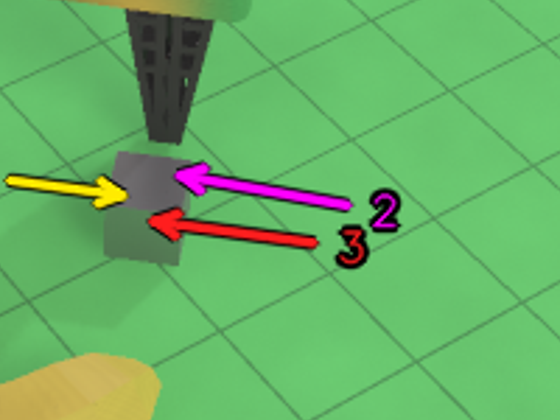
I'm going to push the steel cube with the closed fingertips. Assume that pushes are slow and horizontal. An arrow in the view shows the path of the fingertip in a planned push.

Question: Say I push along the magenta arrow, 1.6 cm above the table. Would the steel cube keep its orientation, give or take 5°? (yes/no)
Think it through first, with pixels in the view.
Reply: The push goes from (347, 205) to (180, 175).
In the view, it goes mostly left.
The center of mass is at (148, 208). Projected to the push's height, it's at (148, 195).
The push's line passes above the center of mass.
Pushing left, above the center of mass, turns it counterclockwise.
Answer: no
